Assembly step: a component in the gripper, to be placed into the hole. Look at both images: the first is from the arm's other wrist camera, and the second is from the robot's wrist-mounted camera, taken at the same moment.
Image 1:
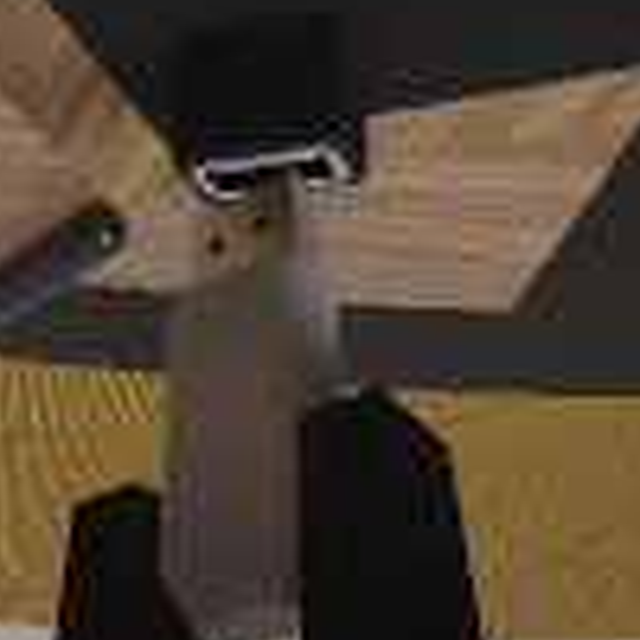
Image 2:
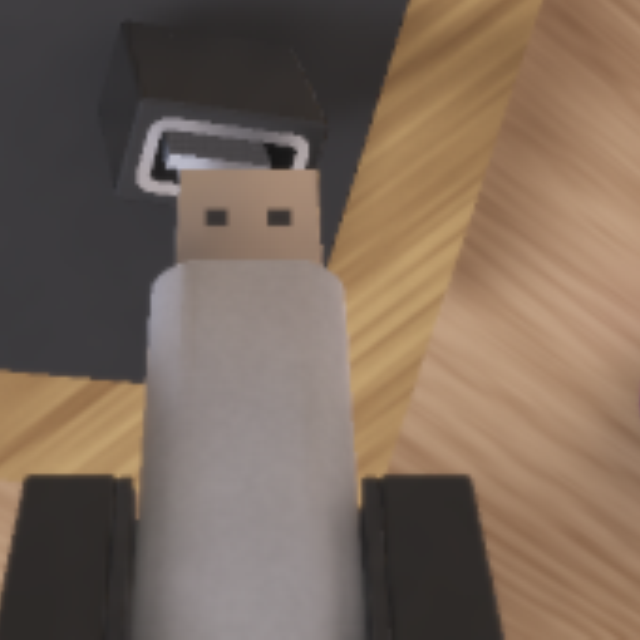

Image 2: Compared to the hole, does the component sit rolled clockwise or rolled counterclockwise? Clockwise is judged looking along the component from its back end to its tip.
Counterclockwise
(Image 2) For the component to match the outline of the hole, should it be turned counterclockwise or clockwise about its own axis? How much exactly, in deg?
16 degrees clockwise
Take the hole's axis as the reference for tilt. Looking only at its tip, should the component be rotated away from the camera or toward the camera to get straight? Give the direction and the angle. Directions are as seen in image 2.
Away from the camera, 10°
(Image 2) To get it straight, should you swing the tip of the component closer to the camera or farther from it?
farther
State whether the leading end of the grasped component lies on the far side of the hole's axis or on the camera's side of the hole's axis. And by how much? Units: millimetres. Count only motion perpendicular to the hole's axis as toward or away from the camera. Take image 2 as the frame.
1 mm to the far side
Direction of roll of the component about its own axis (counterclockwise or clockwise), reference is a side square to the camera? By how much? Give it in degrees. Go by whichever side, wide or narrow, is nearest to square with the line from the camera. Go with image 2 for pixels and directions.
0 degrees
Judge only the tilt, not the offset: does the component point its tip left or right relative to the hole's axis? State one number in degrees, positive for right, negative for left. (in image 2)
+14
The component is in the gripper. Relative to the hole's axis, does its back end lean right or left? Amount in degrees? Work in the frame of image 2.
14 degrees left
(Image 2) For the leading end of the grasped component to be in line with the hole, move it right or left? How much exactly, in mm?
1 mm left
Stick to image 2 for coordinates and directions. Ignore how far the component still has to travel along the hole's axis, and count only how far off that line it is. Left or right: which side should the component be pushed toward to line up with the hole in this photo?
left
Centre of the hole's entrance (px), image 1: (269, 173)
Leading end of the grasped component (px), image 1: (253, 205)
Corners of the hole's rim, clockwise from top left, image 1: (200, 170), (323, 152), (339, 175), (219, 193)
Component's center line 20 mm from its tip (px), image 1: (253, 366)
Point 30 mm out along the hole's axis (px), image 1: (264, 465)
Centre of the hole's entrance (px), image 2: (223, 163)
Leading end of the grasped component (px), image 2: (248, 185)
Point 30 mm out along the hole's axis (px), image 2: (297, 389)
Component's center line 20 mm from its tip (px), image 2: (248, 381)
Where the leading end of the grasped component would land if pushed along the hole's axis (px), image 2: (240, 165)
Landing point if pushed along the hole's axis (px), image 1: (254, 176)
